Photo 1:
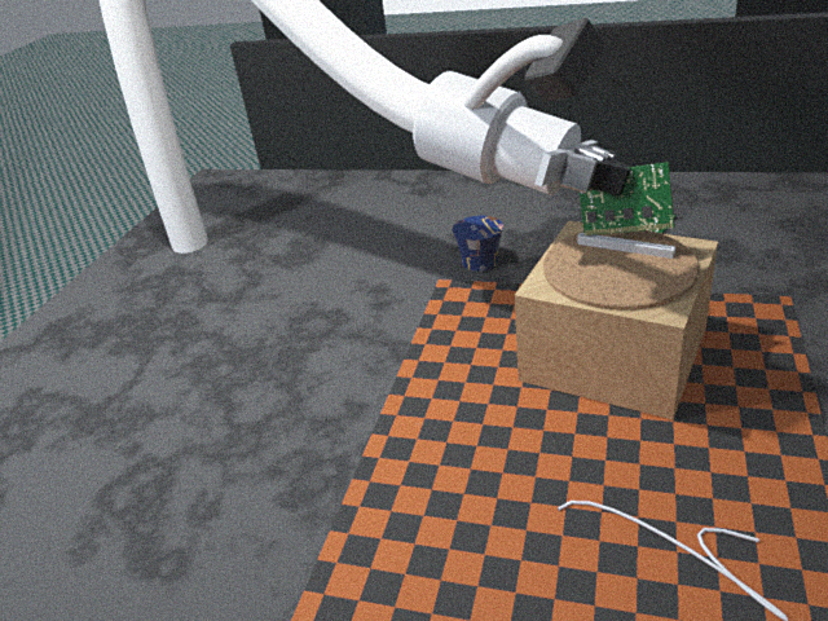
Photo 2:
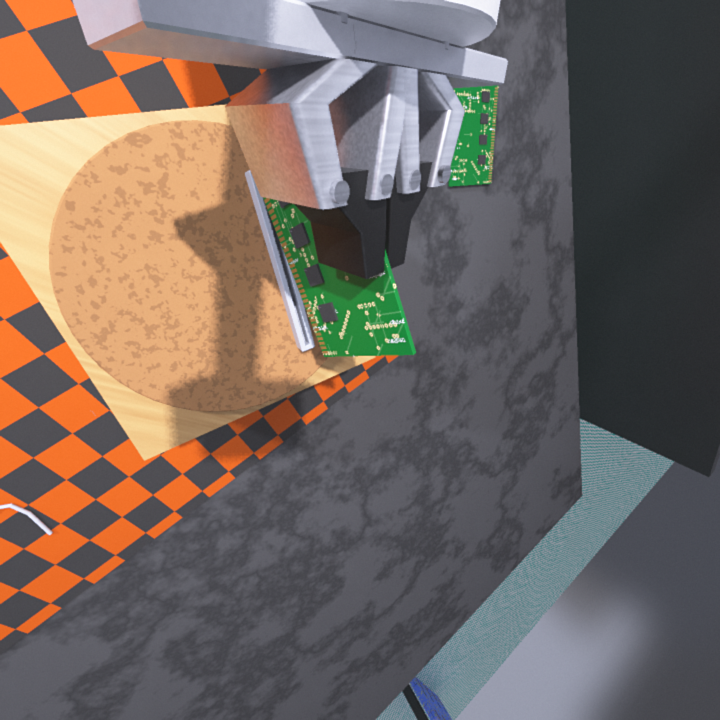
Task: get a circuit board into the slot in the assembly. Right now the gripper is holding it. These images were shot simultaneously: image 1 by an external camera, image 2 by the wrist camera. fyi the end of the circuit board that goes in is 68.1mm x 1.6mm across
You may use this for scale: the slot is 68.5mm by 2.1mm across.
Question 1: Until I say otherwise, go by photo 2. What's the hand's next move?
Swing the circuit board's back end 21° down in the image and 6° closer to the camera, pivoting on its leading end. Shift the circuit board 1.2 mm up in the image and 1.0 mm closer to the camera. Then slide it straight in.
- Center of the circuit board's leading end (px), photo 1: (627, 231)
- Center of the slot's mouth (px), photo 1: (625, 241)
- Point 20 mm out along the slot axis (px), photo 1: (626, 217)
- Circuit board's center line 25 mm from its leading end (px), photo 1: (624, 199)
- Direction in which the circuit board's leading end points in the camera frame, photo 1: [0.17, 0.96, 0.22]
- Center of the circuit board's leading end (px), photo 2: (294, 276)
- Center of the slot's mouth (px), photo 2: (286, 270)
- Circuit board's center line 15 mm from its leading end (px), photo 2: (316, 268)
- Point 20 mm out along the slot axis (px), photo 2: (304, 276)
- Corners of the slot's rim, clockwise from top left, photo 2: (257, 179), (263, 178), (309, 342), (305, 344)
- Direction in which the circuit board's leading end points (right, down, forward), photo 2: [-0.66, 0.01, 0.75]
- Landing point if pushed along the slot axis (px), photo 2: (288, 274)
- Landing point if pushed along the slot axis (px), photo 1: (627, 241)

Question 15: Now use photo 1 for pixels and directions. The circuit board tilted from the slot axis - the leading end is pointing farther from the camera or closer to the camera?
Closer

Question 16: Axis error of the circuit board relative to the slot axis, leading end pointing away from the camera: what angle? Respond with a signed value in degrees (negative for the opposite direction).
-20
